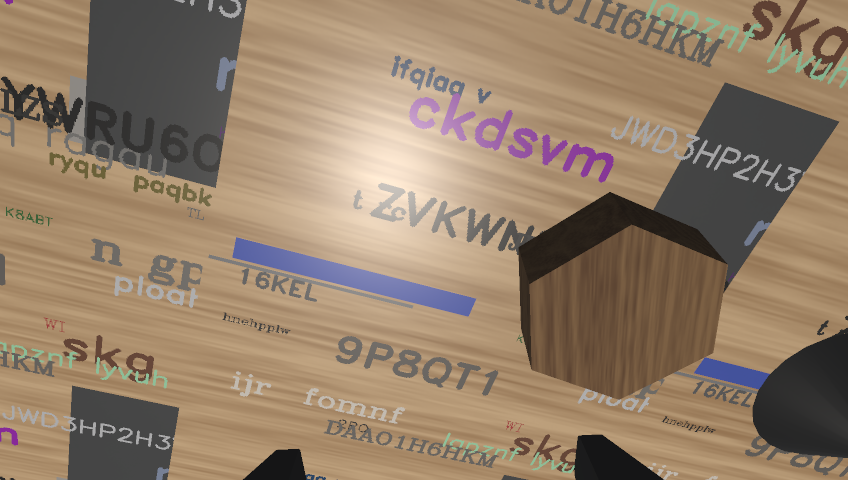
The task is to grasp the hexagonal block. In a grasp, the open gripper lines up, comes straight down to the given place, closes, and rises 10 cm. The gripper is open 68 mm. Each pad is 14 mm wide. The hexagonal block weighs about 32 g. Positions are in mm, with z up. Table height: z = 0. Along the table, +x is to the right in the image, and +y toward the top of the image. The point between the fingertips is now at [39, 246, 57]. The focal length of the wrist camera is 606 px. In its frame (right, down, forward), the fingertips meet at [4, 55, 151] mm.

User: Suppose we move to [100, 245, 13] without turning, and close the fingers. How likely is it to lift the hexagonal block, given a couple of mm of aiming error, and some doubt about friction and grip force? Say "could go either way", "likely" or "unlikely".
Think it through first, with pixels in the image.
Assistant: Open fingertips: [520, 350] and [737, 339]
Their height above the table: 13 mm
Way in: clear.
The fingers overlap it by 7 mm from their tips.
Width at the pads: 55 mm
Once gripped, the pads press on it head-on.
Weight: about 32 g
Center of mass: [614, 299], 16 mm horizontally from the middle of where it's gripped
The pads can hold that.
Answer: likely
